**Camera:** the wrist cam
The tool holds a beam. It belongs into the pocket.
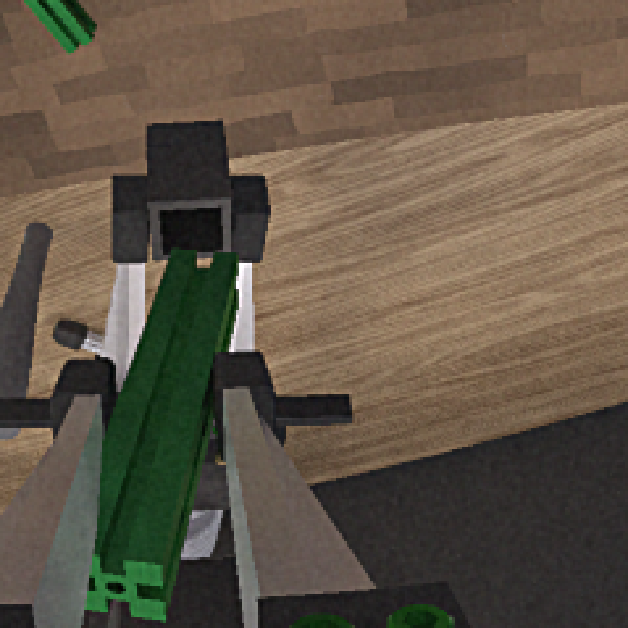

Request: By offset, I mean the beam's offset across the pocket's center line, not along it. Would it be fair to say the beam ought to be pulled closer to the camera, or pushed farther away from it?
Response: pushed
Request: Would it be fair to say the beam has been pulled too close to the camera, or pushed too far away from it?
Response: pulled
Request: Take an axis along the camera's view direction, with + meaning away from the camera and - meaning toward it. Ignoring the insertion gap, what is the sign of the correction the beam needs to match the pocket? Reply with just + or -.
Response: +
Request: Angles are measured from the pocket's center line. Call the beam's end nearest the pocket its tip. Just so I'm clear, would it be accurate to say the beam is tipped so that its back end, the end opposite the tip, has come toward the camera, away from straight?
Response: Yes
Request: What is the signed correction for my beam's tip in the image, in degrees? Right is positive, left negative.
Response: -12°
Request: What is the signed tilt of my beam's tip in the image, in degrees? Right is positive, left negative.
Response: 12°
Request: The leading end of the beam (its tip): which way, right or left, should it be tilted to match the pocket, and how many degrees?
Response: Left, 12°
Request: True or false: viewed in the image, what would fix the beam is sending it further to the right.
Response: False
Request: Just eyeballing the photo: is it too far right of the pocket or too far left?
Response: It's too far right.
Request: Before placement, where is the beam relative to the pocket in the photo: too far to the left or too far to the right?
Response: It's too far to the right.
